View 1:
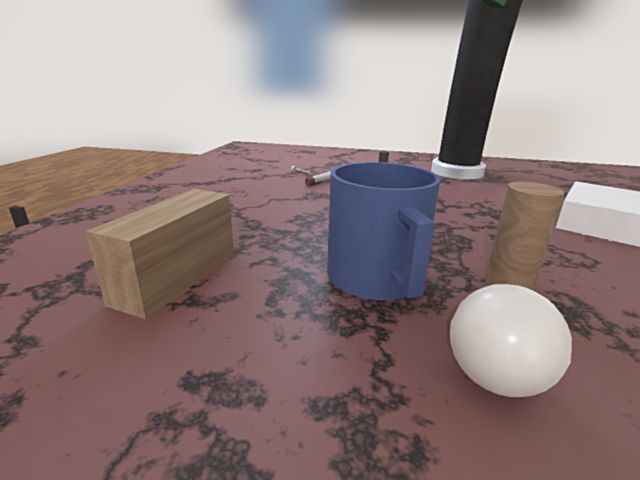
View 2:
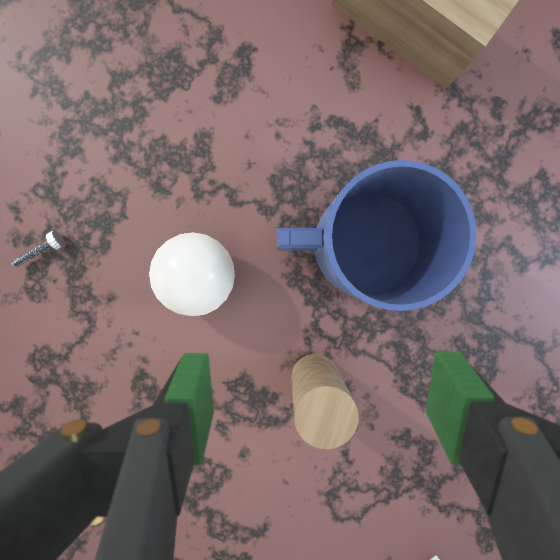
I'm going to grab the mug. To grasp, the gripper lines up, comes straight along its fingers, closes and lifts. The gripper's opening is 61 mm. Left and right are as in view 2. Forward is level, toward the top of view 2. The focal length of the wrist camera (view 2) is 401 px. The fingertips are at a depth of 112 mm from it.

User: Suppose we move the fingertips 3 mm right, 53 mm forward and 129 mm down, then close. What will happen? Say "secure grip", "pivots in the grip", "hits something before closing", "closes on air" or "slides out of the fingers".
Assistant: secure grip

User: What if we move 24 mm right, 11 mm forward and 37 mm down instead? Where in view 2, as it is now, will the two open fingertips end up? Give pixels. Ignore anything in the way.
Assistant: [294, 324] and [459, 323]

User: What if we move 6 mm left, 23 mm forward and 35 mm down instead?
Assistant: [213, 293] and [380, 292]
